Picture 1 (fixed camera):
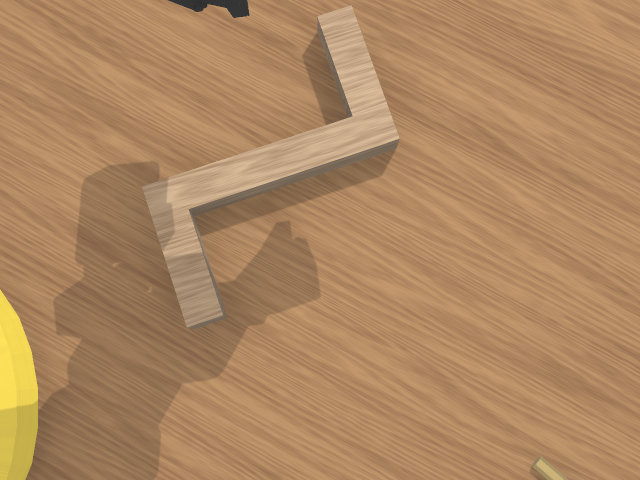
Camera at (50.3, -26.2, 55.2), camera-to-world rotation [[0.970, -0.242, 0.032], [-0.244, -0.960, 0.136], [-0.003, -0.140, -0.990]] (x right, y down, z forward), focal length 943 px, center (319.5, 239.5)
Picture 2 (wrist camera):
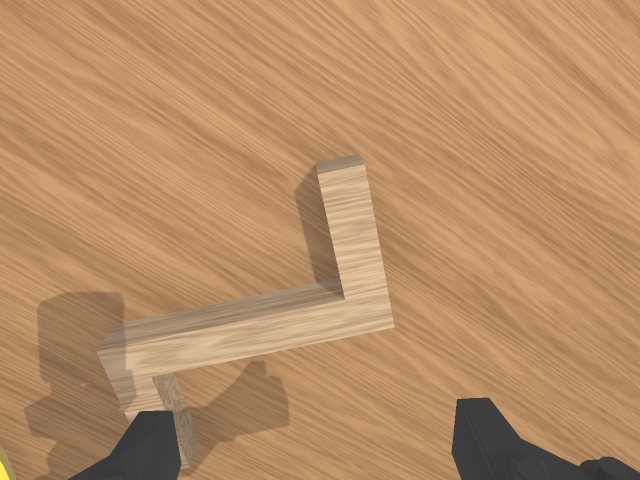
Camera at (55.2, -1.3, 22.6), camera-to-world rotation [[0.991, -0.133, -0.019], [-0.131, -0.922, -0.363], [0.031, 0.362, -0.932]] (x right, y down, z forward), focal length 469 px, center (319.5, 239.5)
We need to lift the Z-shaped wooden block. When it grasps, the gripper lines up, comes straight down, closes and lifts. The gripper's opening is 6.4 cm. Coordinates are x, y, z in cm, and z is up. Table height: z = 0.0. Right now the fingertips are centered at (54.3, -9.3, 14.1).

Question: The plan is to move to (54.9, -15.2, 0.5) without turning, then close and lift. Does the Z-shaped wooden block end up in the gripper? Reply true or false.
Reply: false

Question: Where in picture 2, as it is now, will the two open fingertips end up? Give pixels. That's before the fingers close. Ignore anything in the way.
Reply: (277, 330) and (393, 325)
